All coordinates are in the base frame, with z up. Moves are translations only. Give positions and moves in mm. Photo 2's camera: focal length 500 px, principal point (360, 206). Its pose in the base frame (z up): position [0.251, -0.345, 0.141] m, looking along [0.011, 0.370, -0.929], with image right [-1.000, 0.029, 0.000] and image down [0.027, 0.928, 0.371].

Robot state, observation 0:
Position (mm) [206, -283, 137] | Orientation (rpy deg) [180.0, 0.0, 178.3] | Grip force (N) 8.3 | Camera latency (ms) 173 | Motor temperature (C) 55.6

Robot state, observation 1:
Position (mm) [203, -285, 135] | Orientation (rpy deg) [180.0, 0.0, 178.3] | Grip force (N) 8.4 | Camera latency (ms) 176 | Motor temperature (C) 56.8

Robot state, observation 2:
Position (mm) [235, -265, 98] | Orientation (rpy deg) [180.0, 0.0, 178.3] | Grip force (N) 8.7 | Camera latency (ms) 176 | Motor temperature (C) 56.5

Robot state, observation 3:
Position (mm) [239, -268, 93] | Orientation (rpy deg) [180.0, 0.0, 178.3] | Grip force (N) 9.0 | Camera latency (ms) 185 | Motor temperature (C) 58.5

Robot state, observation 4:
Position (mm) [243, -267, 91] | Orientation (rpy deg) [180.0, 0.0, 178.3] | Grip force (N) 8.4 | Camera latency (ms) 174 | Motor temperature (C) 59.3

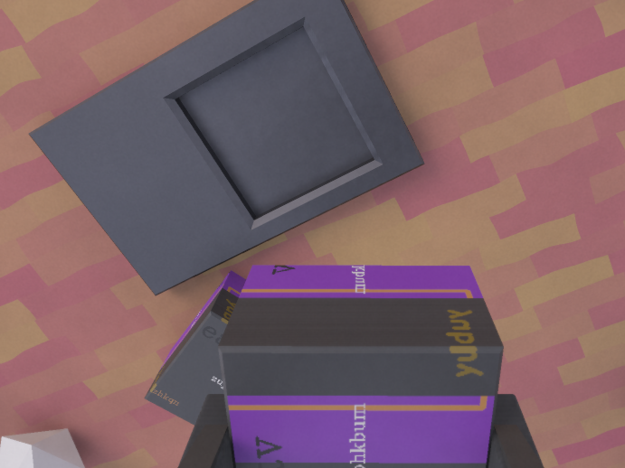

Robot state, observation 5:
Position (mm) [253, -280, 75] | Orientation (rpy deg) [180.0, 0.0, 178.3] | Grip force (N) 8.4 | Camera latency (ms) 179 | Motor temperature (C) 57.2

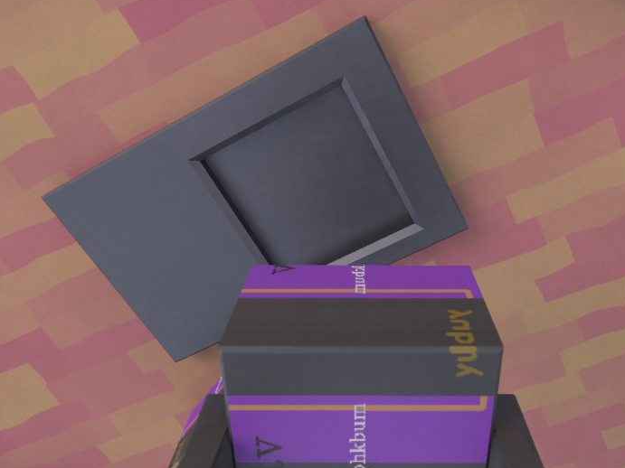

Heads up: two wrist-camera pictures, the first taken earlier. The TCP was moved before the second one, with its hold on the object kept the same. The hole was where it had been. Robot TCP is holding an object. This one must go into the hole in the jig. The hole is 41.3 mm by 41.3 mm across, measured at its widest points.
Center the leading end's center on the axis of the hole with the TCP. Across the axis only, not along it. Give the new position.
[266, -299, 75]

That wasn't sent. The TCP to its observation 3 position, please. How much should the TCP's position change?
[-14, 12, 18]

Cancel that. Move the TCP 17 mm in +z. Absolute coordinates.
[253, -280, 92]
